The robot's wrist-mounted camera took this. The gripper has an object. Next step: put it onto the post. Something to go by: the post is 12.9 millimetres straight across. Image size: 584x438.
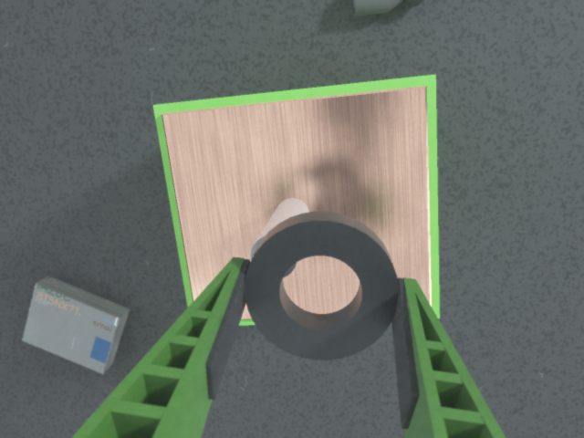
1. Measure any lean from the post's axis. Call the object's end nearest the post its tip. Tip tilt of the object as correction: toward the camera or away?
As correction, the tip should be tilted 2° away from the camera.
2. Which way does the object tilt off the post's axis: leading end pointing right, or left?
left
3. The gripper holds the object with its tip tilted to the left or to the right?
The tip is tilted to the left.
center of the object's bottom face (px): (321, 279)
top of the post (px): (273, 257)
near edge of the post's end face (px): (279, 235)
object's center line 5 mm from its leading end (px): (320, 288)
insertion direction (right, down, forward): [0.11, -0.25, 0.96]
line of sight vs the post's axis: 22°
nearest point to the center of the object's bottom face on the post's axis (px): (268, 269)
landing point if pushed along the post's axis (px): (322, 266)
